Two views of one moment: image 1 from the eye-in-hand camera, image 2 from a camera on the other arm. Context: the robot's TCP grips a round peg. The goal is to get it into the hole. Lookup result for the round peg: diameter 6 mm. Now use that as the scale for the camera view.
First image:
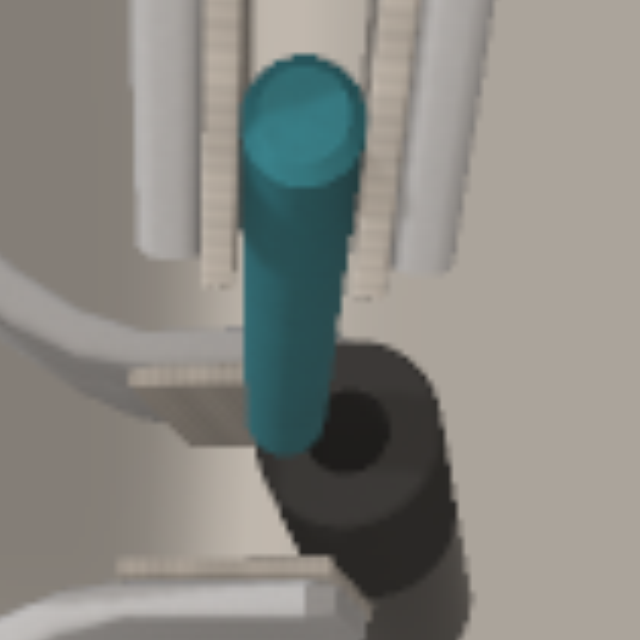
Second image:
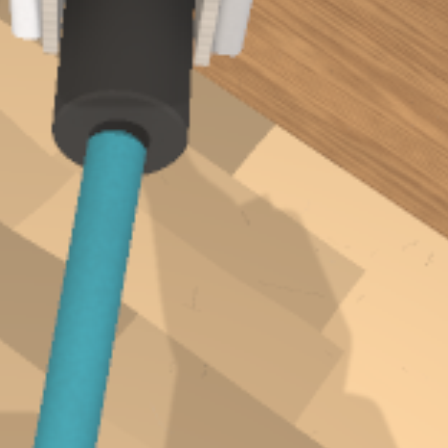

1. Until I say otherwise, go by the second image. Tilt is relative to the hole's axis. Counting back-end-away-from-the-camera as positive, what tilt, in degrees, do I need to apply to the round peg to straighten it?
-9 degrees
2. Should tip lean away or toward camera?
away
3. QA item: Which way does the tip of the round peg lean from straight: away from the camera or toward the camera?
The tip leans 9° toward the camera.
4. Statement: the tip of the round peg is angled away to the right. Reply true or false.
true
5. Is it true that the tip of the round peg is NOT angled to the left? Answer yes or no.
yes
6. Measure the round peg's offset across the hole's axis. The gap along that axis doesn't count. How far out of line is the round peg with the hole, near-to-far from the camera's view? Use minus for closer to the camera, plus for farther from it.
-4 mm
